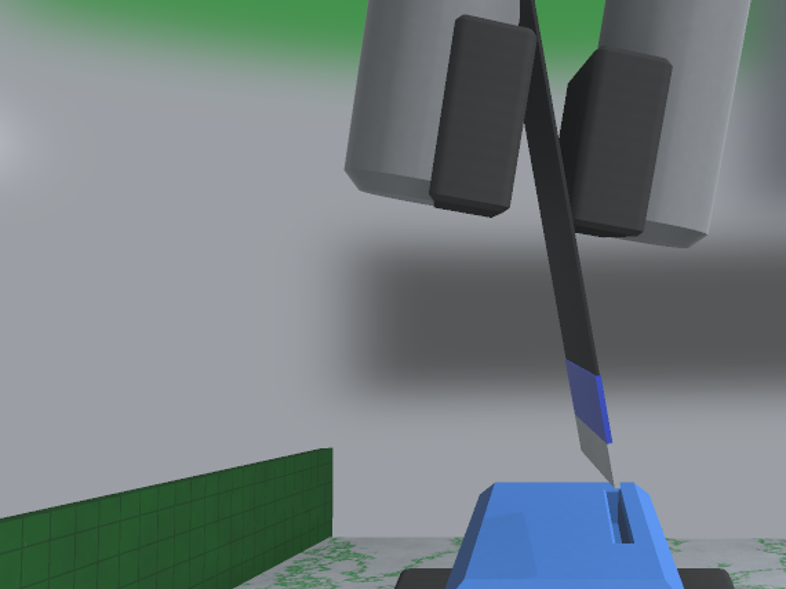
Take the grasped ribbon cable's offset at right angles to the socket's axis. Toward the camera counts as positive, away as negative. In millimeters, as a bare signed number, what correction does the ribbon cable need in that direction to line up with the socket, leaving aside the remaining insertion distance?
-3
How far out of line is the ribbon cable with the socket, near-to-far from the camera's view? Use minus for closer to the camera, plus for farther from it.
-3 mm
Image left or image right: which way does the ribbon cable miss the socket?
Image left
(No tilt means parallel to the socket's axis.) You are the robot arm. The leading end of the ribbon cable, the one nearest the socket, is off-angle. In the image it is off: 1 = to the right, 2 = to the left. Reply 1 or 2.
1
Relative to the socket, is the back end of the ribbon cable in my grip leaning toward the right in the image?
No
